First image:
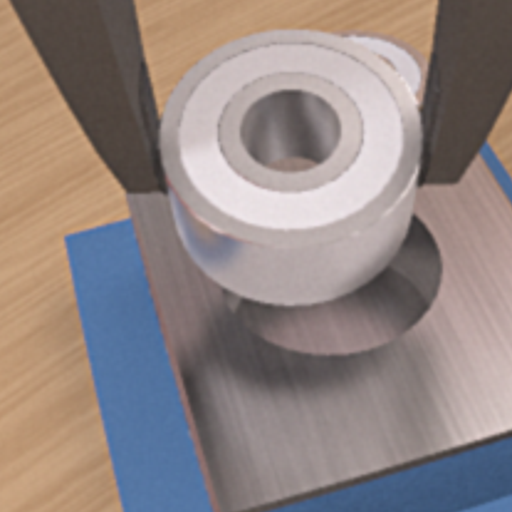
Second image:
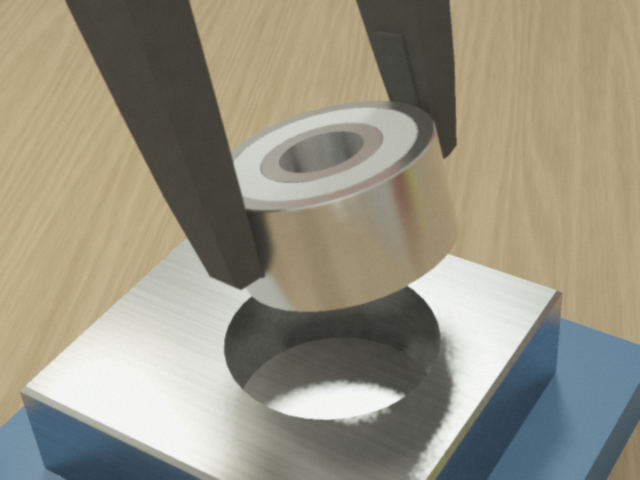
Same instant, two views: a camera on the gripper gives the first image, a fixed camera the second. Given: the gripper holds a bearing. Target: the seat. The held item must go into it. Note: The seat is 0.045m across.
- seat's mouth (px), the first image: (330, 264)
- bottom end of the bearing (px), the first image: (292, 195)
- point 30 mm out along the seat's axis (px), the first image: (327, 152)
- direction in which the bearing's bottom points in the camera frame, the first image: [0.01, 0.36, 0.93]
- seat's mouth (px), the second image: (331, 337)
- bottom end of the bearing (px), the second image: (349, 247)
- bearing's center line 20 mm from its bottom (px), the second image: (323, 159)
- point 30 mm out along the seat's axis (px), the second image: (321, 223)
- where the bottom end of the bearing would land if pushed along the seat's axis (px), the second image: (354, 320)
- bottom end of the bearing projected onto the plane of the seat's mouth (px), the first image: (297, 266)

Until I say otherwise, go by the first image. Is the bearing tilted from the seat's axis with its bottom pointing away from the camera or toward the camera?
away

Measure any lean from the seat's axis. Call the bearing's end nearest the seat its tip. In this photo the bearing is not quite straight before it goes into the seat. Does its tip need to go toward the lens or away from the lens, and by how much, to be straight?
Toward the lens, 15°

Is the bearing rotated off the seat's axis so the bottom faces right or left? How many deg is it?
left, 1°

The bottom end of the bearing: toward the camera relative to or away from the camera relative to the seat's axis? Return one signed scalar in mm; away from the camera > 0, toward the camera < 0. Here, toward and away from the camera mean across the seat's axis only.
0

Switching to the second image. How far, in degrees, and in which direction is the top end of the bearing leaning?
11° to the left

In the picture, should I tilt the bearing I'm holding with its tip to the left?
Yes
